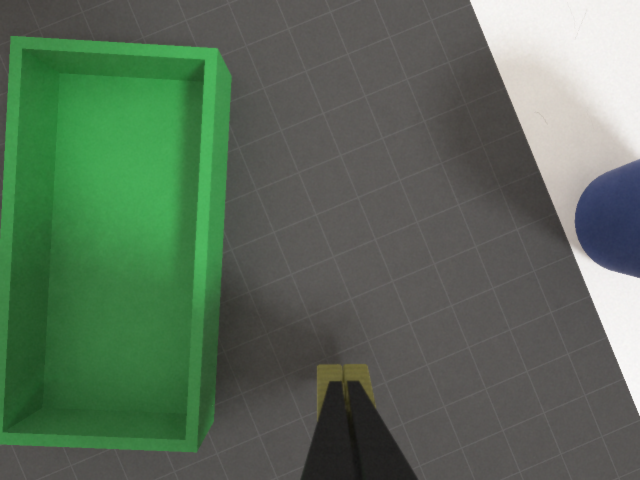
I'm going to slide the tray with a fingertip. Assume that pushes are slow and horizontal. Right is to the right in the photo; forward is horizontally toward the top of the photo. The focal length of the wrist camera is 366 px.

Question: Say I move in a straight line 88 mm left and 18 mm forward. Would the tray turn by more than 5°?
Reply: Yes
